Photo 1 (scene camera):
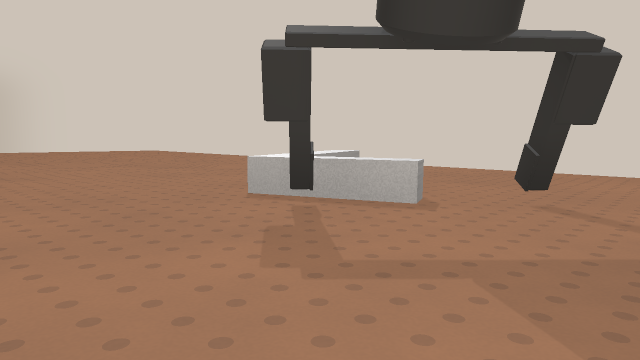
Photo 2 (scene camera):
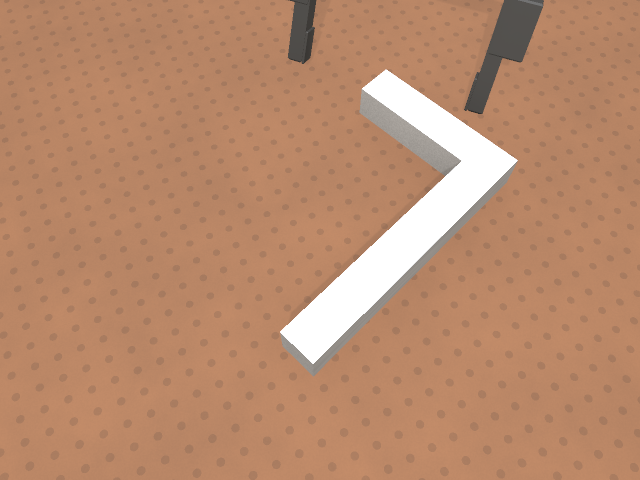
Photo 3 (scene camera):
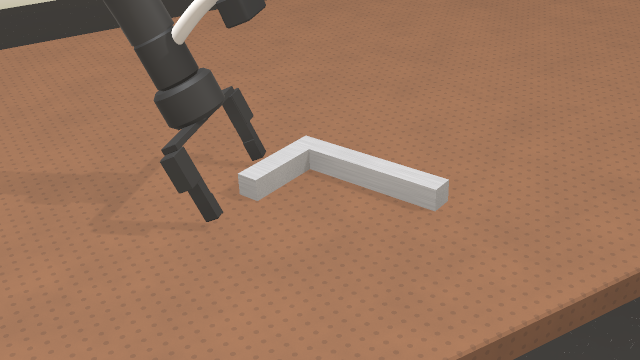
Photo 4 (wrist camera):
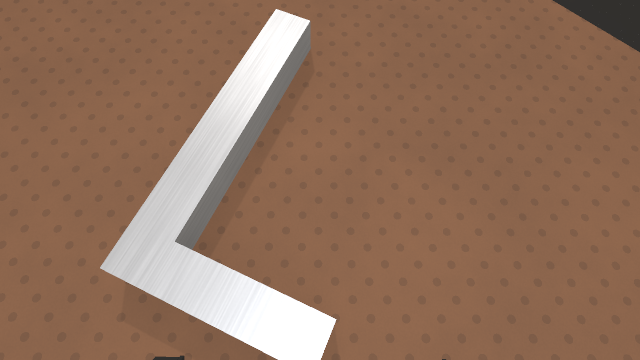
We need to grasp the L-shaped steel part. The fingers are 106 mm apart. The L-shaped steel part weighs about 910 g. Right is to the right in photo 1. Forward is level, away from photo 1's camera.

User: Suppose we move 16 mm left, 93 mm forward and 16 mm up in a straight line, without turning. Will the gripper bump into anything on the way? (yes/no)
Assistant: yes
